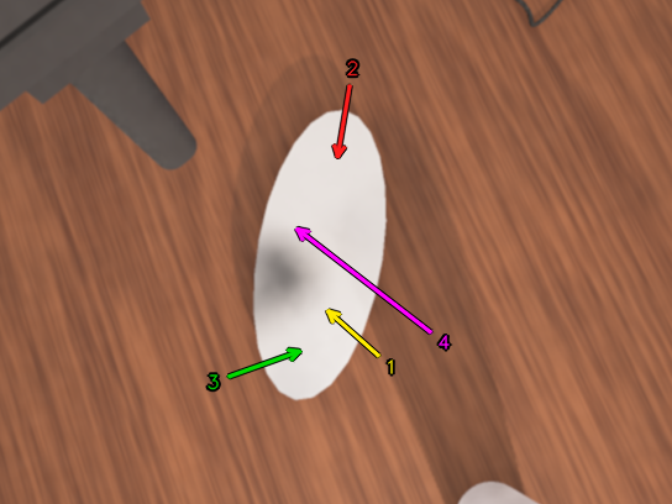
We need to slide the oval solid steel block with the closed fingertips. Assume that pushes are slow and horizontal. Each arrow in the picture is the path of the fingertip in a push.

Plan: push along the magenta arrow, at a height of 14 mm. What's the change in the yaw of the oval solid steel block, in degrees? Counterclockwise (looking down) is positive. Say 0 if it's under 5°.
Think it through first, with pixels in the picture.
The push goes from [430, 331] to [297, 229].
In the picture, it goes mostly left.
The center of mass is at [320, 251].
The push's line passes through the center of mass.
Pushing left, through the center of mass, slides it with almost no turn.
Answer: 0
